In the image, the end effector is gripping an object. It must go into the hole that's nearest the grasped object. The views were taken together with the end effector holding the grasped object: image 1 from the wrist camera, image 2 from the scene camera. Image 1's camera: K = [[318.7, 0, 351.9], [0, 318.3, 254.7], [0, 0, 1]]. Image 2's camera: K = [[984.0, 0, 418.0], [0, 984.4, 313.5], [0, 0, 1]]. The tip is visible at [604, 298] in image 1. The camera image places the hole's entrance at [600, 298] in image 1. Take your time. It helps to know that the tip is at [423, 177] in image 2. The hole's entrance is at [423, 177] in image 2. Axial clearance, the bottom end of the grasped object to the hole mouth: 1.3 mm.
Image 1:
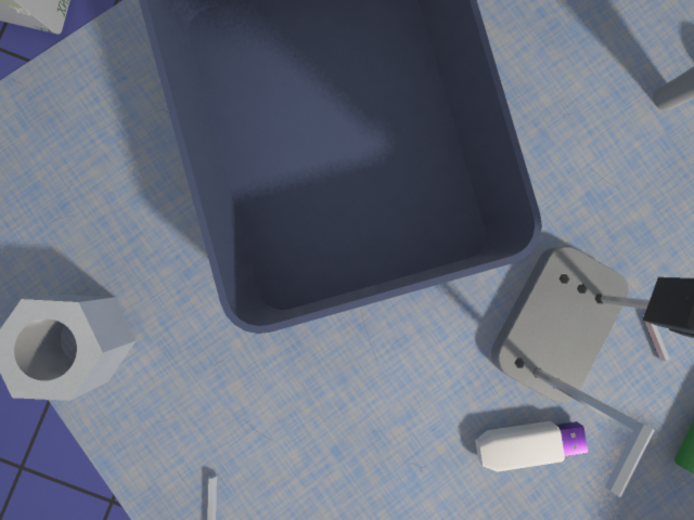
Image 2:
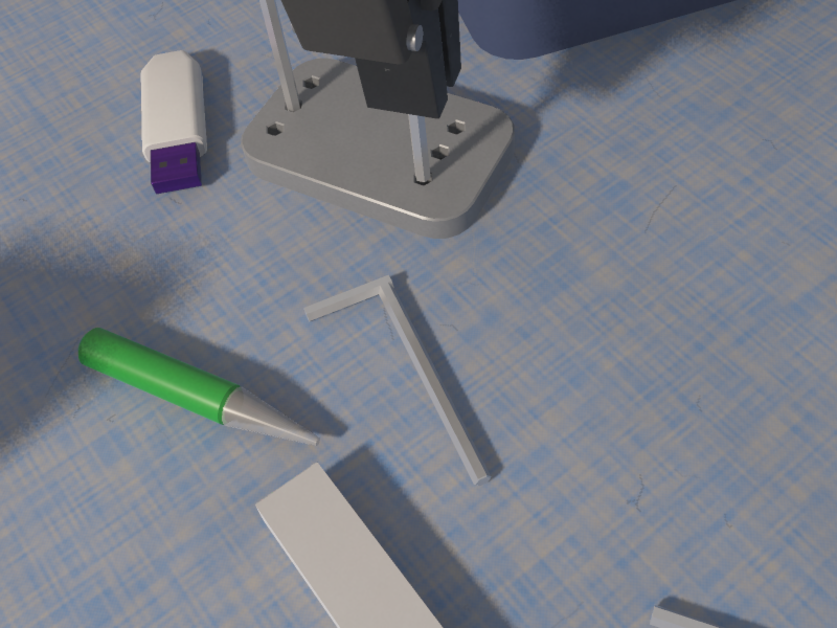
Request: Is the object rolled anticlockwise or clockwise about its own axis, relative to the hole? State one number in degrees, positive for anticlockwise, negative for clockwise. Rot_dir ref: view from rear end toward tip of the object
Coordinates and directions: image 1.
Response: +8.7

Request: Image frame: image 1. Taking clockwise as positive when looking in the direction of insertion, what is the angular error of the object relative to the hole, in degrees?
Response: -8.7°

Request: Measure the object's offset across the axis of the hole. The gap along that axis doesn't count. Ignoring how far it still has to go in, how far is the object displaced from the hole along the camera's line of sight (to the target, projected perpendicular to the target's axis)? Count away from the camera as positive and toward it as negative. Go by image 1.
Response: +1 mm

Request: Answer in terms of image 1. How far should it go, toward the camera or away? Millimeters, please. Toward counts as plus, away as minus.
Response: +1 mm

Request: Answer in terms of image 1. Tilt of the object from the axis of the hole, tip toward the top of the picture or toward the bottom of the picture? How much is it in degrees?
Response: 0.0 degrees
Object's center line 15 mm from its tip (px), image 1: [634, 302]
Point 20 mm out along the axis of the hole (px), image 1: [641, 303]
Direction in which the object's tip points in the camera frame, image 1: [-0.02, 0.03, 1.00]
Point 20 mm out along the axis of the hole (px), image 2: [416, 118]
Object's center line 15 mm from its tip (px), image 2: [418, 133]
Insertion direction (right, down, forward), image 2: [0.08, 0.56, 0.83]
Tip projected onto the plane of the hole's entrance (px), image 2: [423, 180]
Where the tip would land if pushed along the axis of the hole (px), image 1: [602, 298]
